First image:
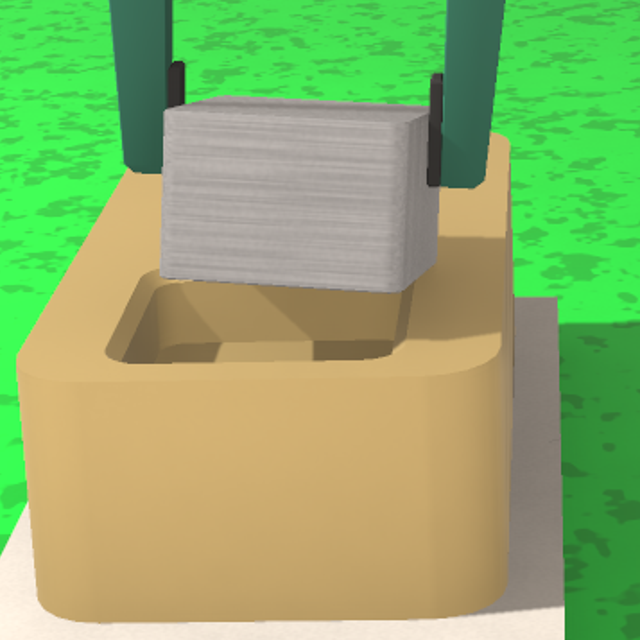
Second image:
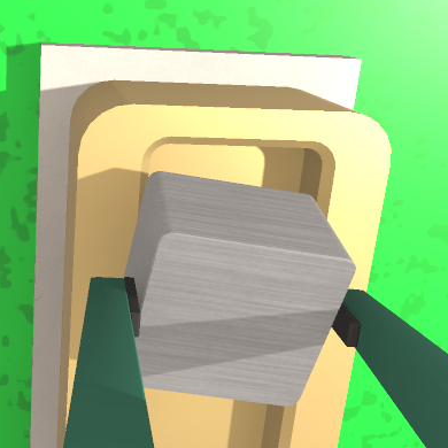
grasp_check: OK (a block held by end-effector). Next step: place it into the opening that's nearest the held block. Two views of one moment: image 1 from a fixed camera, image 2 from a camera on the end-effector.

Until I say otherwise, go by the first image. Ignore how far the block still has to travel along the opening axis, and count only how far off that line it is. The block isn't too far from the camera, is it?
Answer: Yes, it is.

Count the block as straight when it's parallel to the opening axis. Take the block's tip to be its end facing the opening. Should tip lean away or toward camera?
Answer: away

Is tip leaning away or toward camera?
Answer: toward

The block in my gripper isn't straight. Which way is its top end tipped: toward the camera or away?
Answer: Away from the camera.

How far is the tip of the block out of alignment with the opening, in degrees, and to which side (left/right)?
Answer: 5 degrees, left

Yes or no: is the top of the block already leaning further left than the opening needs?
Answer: no

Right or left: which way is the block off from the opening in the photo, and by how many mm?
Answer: Right, 5.5 mm
